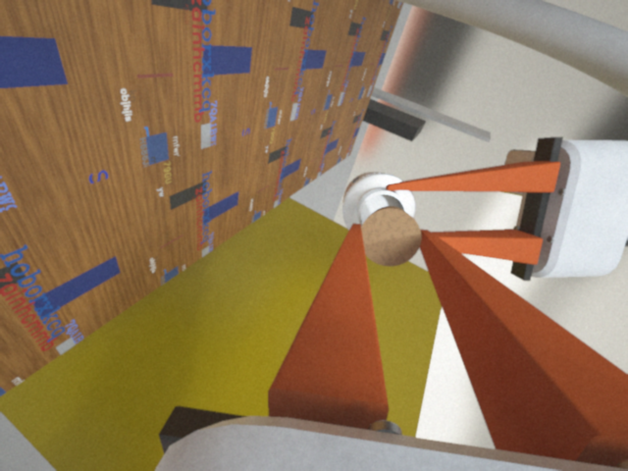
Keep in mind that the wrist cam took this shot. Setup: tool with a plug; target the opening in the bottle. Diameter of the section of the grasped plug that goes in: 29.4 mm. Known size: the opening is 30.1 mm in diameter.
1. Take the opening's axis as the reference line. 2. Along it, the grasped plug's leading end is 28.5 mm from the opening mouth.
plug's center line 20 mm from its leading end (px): [389, 236]
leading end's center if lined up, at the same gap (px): [389, 224]
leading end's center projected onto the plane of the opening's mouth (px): [383, 219]
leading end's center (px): [389, 228]
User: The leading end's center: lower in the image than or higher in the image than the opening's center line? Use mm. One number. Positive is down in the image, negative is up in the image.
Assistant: 2.5
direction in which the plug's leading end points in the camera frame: [0.24, -0.25, 0.94]
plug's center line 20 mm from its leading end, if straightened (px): [394, 236]
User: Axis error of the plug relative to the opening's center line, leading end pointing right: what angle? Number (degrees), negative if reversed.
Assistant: 7.7
